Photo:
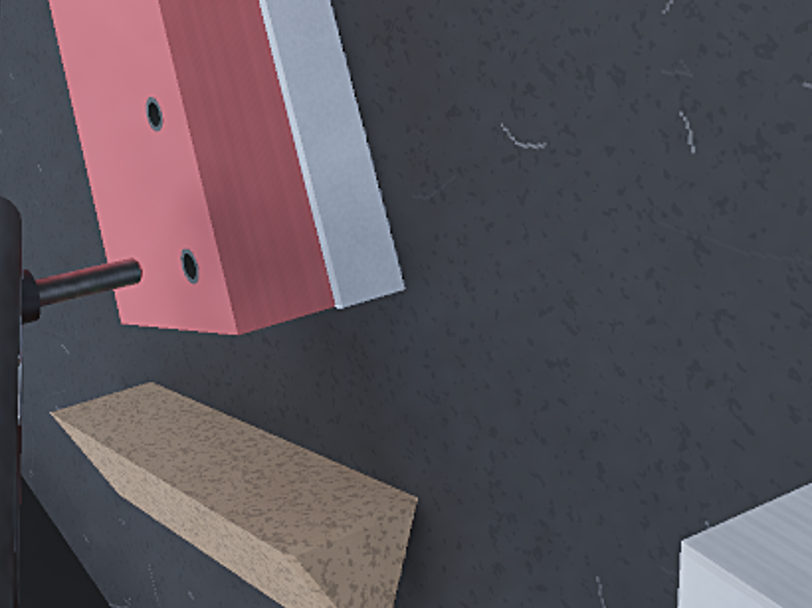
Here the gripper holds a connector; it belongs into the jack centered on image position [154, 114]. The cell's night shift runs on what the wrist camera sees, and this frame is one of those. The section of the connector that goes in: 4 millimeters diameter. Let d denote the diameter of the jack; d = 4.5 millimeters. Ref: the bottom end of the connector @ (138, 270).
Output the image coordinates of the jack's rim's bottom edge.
(157, 126)

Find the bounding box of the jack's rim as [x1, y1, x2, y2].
[148, 102, 160, 126]

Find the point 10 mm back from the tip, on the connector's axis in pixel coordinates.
(79, 283)

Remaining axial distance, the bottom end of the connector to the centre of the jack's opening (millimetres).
19.1 mm

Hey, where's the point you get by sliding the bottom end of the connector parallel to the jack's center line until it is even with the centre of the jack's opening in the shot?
(244, 242)

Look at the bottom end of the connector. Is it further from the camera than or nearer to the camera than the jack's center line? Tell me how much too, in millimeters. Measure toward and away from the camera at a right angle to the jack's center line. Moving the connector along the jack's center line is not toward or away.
20.4 mm nearer

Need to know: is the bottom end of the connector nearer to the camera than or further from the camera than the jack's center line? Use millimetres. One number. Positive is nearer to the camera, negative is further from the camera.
20.4

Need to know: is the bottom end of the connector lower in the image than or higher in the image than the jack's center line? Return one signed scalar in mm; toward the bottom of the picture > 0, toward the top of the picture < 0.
24.3

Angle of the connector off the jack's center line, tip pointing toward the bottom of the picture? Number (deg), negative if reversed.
1.5
